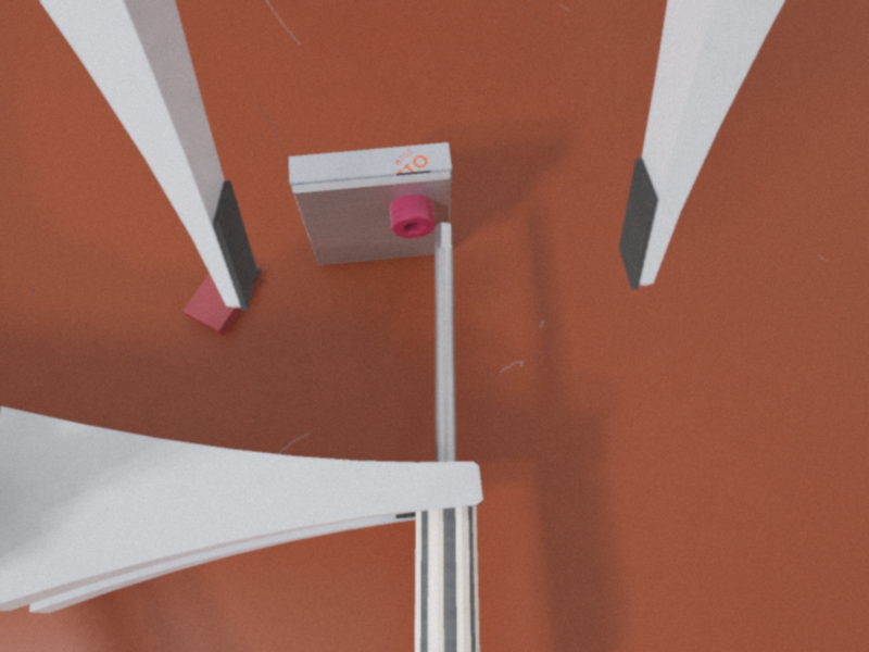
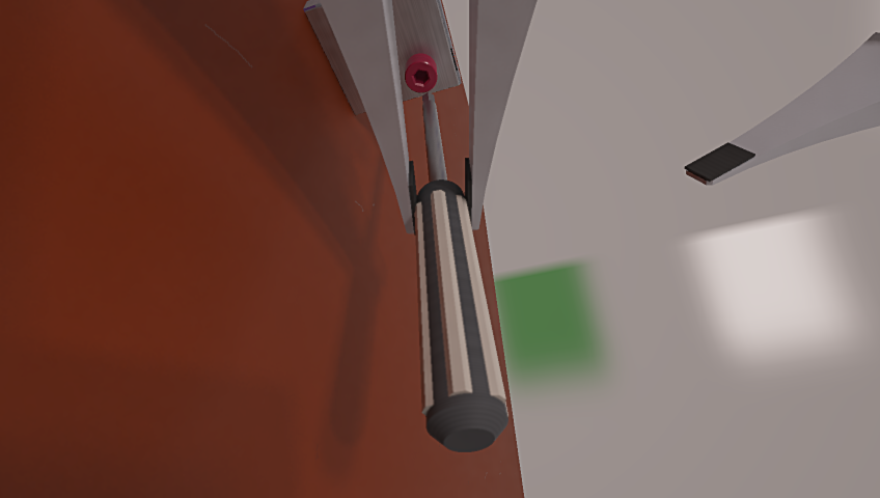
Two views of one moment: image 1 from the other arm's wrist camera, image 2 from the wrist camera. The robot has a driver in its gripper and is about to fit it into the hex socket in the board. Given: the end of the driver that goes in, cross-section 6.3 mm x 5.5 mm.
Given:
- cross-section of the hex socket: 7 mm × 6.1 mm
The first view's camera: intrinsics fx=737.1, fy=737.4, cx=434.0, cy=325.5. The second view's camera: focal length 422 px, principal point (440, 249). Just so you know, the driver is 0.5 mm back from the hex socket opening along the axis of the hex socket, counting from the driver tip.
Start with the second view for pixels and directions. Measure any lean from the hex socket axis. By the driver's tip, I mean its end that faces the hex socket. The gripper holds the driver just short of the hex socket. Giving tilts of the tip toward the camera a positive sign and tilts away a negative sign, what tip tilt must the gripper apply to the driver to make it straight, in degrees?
+7°
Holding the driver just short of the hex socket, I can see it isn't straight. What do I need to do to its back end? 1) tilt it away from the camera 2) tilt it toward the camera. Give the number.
1
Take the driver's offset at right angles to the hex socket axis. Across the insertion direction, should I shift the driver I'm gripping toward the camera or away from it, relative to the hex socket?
I should shift it toward the camera.
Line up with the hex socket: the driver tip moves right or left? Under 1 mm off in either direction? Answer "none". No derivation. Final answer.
Left
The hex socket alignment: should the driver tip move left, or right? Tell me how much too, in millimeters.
Left, 3.2 mm
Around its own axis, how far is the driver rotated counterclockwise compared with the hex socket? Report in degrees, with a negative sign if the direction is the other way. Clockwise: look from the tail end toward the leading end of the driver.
-14
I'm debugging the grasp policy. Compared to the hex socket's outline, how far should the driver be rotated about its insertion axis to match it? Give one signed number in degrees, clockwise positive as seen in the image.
-14°
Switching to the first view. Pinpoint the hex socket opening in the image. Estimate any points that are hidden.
(413, 228)
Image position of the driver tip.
(444, 226)
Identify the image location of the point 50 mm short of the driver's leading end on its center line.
(445, 365)
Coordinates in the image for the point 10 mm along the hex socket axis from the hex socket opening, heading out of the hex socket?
(416, 255)
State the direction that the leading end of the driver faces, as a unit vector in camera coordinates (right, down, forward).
[0.00, -0.91, 0.41]
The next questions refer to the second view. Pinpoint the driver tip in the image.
(428, 98)
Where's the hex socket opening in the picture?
(421, 77)
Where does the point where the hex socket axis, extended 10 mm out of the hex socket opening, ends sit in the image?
(421, 88)
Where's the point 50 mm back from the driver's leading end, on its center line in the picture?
(434, 148)
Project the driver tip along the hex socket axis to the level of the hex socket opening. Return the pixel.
(428, 97)
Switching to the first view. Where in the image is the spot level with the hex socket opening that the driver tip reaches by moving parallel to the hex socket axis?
(444, 225)
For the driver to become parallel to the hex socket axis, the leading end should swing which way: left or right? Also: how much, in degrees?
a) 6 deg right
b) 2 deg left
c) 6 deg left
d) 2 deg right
c
